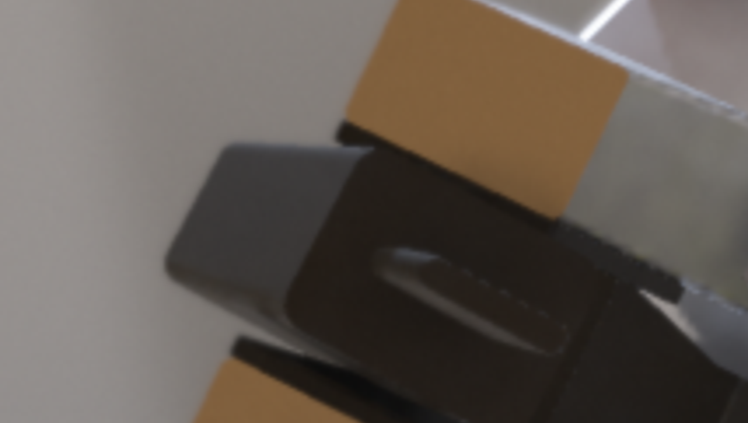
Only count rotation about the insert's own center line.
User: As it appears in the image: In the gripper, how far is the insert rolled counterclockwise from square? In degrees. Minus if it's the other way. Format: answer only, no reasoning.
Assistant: -3

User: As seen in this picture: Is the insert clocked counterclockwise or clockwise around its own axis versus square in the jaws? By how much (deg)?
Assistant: Clockwise, 3°
